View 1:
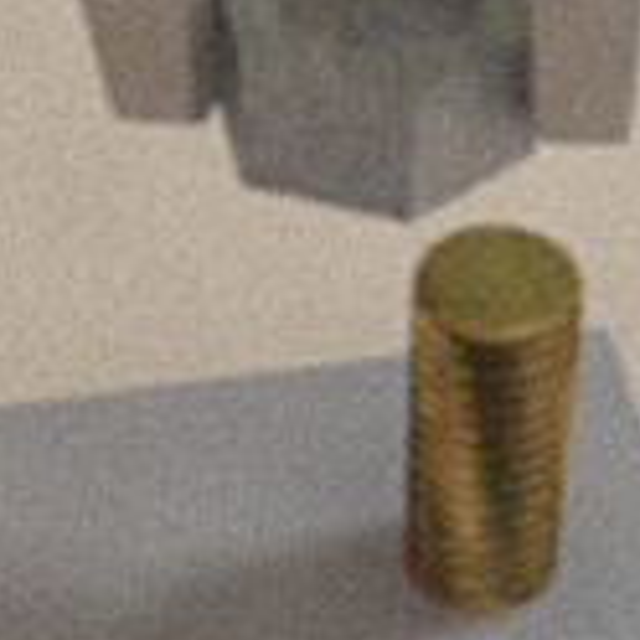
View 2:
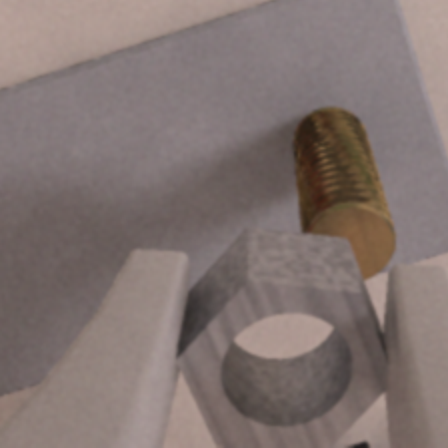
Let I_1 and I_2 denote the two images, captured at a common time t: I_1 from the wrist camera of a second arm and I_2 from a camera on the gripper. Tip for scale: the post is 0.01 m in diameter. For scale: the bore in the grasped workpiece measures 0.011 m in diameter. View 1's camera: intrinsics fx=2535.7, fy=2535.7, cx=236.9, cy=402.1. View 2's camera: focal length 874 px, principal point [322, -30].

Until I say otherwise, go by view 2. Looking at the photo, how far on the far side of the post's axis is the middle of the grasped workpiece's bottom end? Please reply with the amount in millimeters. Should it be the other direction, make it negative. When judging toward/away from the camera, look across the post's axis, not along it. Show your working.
View 2: leading end at [281, 307], post at [350, 245]
View 1: leading end at [370, 123], post at [498, 275]
Let g be the gap along the axis, d the offset away from view 2's camera, and s the offset to the right in view 2
s ≈ -7.4 mm
In view 2 it looks 4.2 mm out along the axis: 0.56 g + 0.82 d + 0.06 s = 4.2
In view 1 it looks 7.9 mm out along the axis: 0.75 g - 0.66 d + 0.05 s = 7.9
Solving: g = 10.0 mm, d = -1.2 mm
=> -1.2
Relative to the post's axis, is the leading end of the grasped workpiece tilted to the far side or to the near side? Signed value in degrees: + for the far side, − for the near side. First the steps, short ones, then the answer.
If it were straight, the grasped workpiece would be seen about 37° from end-on
It's seen about 36° from end-on
Its back end leans 37 - 36 = 1° to the near side, so its leading end points to the far side
=> 1
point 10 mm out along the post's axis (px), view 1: [507, 137]
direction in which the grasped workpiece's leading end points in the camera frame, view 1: [0.00, 0.74, 0.68]
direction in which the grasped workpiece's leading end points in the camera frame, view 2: [-0.10, -0.24, 0.96]
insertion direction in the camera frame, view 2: [-0.08, -0.28, 0.96]
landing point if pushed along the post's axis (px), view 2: [278, 245]
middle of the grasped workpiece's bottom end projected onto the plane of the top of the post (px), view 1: [367, 260]
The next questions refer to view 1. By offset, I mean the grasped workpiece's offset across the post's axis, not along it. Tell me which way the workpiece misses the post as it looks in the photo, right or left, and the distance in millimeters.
Left, 7.5 millimeters
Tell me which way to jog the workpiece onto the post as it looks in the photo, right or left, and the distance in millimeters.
Right, 7.5 millimeters
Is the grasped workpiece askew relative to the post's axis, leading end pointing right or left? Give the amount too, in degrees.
1° left
